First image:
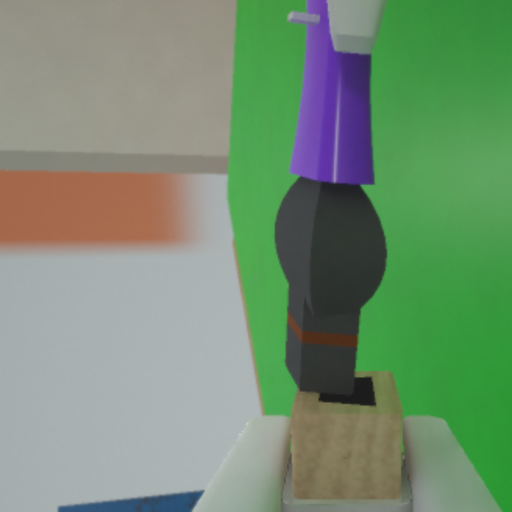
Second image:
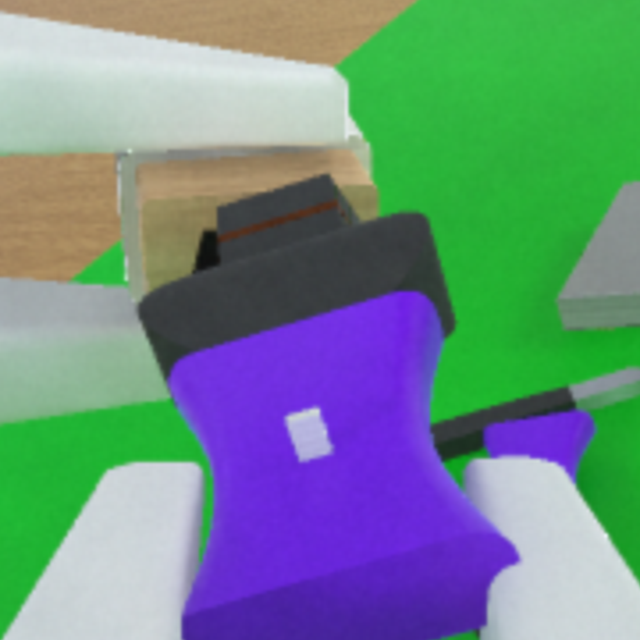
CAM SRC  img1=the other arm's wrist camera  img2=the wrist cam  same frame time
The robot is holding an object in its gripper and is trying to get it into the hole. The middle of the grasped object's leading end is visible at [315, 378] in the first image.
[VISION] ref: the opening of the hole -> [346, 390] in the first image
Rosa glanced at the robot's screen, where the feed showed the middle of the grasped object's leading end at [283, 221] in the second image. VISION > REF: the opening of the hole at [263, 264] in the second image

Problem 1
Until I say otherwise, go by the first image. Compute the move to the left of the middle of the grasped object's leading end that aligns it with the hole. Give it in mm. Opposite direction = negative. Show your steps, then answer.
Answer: Tip at [315, 378], hole at [346, 390]
Gap along the axis ≈ 1.1 mm
Pushed straight in, it lands at [315, 386]
Its miss has a component of 31.1 px to the left
Scale that way ≈ 7.69 px/mm
Offset = 31.1 / 7.69 = 4.0 mm
Final answer: -4.0
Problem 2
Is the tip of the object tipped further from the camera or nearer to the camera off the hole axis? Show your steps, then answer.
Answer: If it were straight, the object would be seen about 75° from end-on
It's seen about 71° from end-on
Its back end leans 75 - 71 = 4° nearer to the camera, so its tip points further from the camera
Final answer: Further
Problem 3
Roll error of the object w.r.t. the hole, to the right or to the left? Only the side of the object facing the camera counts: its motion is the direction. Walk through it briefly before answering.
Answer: Across its tip, its midline runs from [292, 378] to [338, 378]
Matched to the hole, that would run from [292, 376] to [338, 380]
So it's rolled about 16° to the right
Final answer: Right
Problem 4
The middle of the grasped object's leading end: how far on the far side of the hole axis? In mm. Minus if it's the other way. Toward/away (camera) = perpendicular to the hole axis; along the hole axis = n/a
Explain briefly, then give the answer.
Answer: The first image: tip at [315, 378], hole at [346, 390]
The second image: tip at [283, 221], hole at [263, 264]
Let g be the gap along the axis, d the offset away from the first image's camera, and s the offset to the right in the first image
s ≈ -4.0 mm
In the first image it looks 1.5 mm out along the axis: 0.96 g + 0.27 d + 0.01 s = 1.5
In the second image it looks 2.8 mm across the axis (right is positive): 0.97 d - 0.26 s = 2.8
Solving: g = 1.1 mm, d = 1.8 mm
Final answer: 1.8
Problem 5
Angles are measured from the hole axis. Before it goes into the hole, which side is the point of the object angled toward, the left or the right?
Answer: It's angled toward the left.
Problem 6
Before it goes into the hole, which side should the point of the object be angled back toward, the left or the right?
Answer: It should be angled back toward the right.
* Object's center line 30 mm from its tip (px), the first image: [331, 127]
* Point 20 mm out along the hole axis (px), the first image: [346, 228]
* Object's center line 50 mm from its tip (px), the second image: [342, 580]
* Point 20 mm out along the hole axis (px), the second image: [297, 357]
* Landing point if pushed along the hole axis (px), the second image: [281, 217]
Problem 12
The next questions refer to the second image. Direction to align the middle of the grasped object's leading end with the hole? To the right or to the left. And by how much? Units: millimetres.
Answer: Left, 2.9 mm
